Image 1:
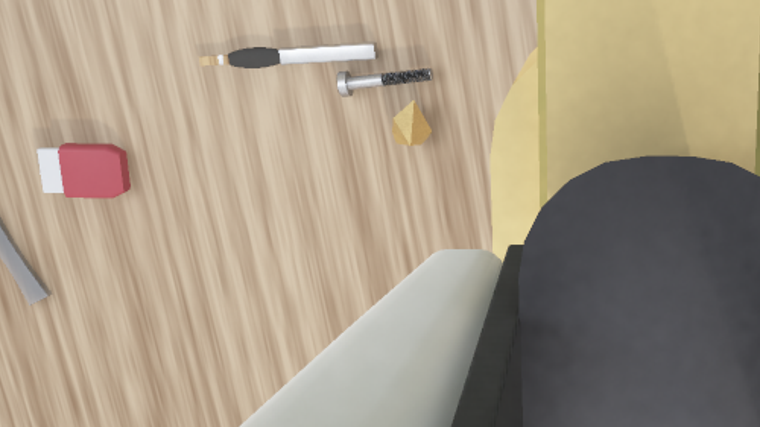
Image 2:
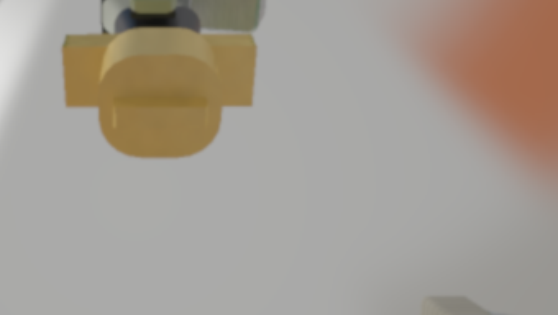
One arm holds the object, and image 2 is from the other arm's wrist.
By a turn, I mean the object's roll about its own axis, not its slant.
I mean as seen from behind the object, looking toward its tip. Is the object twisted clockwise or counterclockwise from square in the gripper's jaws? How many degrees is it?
0°
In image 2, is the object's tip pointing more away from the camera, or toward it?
toward
